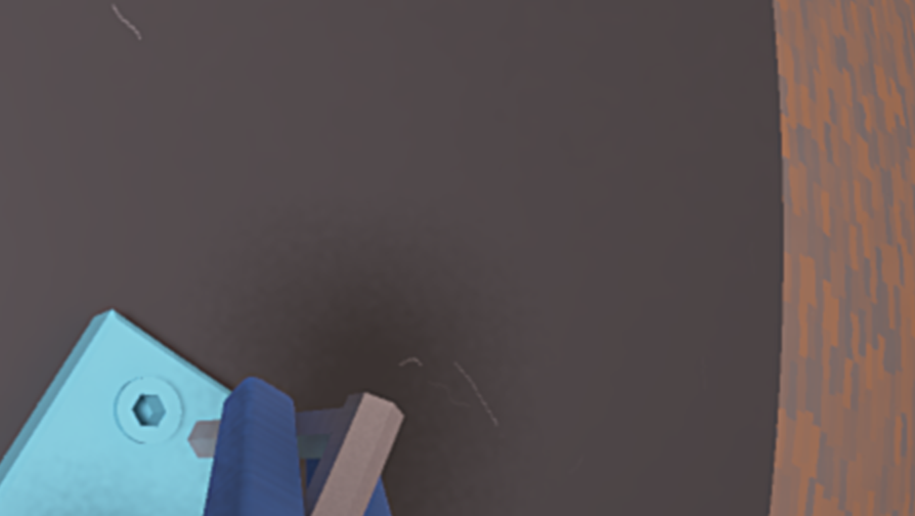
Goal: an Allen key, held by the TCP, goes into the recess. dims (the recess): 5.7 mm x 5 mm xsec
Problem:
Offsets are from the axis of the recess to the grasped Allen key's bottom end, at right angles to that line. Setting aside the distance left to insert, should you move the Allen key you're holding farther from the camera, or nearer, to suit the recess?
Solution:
Farther

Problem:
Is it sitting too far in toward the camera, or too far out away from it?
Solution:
Too far in toward the camera

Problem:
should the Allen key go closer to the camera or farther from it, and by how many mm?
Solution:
farther from the camera, 3.4 mm

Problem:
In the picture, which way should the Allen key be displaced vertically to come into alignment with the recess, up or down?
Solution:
Up

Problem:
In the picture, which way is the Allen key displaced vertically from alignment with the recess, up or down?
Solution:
Down
